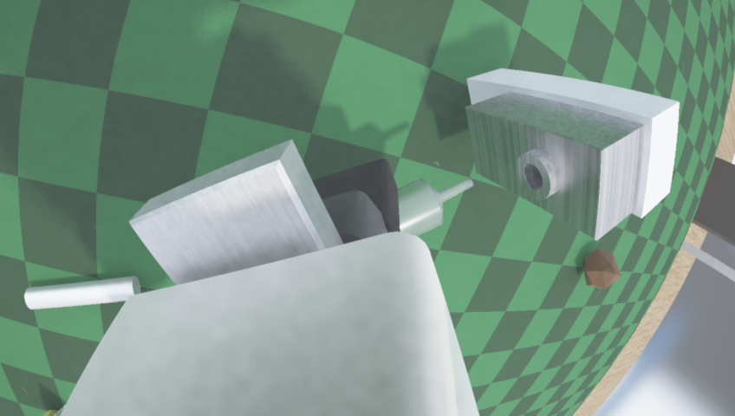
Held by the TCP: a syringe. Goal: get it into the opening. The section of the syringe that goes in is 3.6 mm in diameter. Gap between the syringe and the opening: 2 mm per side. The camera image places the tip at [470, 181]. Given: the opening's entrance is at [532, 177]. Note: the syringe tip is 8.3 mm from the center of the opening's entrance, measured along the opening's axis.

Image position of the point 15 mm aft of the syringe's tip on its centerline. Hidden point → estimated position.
[428, 202]

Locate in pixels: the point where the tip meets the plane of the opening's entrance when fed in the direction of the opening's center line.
[491, 172]

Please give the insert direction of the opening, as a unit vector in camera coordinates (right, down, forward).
[0.90, -0.40, 0.18]

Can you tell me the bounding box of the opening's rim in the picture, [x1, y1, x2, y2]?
[523, 163, 542, 190]

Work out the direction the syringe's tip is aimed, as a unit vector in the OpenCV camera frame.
[0.90, -0.43, 0.06]

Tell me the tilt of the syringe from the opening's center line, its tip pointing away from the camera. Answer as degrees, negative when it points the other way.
-7

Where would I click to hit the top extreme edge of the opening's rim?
[526, 164]

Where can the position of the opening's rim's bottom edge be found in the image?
[538, 189]

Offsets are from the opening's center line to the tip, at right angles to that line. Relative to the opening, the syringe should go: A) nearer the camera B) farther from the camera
A

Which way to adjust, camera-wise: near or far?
Near.

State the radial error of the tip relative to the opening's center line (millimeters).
19.9
